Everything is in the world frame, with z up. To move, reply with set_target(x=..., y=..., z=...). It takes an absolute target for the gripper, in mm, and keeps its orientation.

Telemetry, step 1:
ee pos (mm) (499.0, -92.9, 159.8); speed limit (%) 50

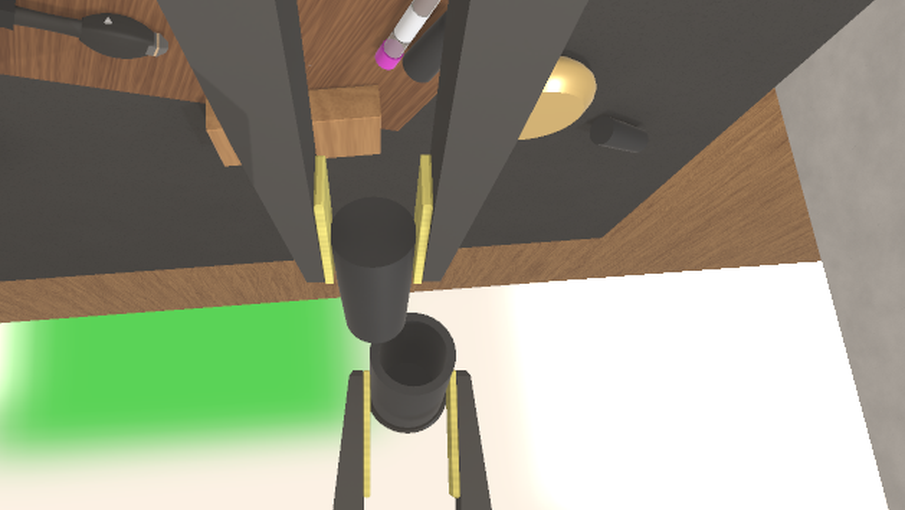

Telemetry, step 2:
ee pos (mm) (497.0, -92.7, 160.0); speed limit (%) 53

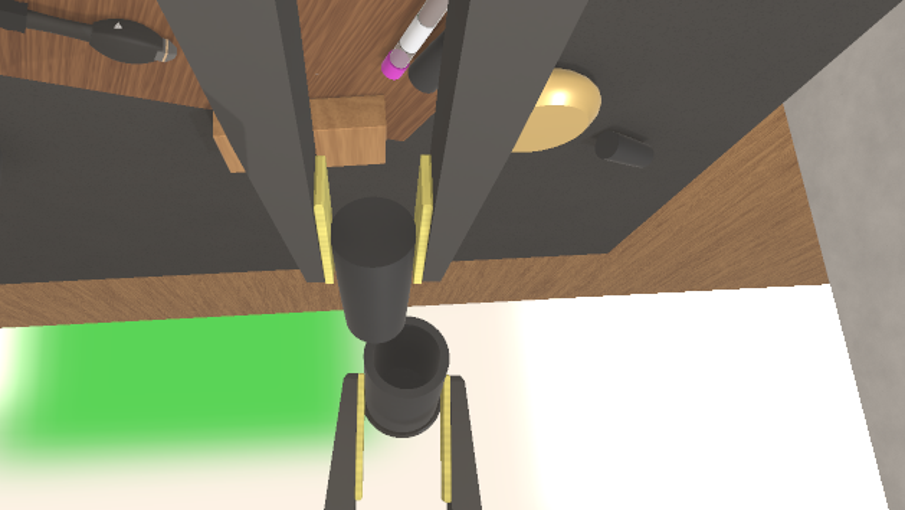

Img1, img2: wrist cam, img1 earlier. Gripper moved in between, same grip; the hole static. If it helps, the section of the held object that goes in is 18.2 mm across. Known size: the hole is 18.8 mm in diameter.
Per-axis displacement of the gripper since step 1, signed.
(-2.0, 0.2, 0.2)
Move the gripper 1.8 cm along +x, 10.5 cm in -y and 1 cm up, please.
set_target(x=515.0, y=-197.7, z=170.0)
